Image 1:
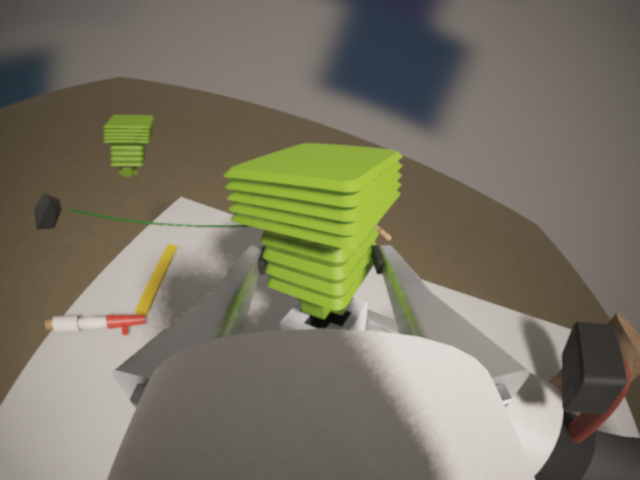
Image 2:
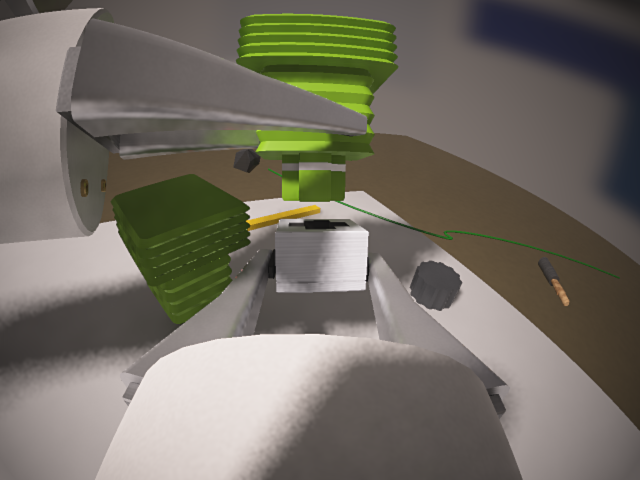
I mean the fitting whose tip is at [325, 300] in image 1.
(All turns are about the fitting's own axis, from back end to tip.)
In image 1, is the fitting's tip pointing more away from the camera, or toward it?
away
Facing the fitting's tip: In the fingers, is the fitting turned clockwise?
no
